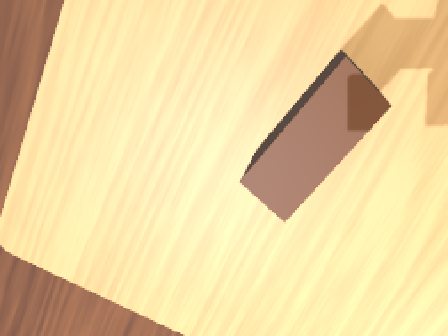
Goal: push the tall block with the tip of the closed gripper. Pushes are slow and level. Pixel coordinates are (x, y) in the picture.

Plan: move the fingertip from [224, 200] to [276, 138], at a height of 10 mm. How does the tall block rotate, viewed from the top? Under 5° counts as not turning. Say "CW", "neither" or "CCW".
CW
